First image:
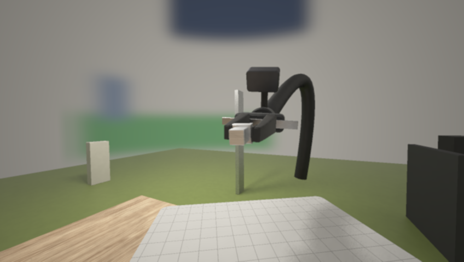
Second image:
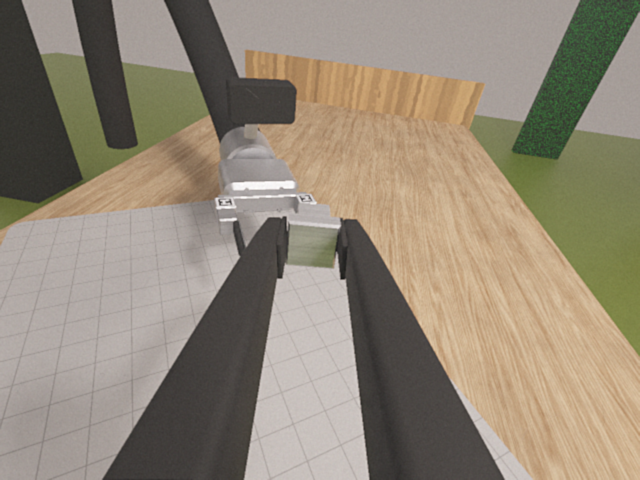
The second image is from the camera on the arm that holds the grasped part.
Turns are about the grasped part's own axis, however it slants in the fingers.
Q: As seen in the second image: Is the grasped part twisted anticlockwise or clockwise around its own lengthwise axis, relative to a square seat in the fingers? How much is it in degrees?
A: 4° clockwise
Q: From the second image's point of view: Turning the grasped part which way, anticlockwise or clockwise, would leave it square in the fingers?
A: Anticlockwise
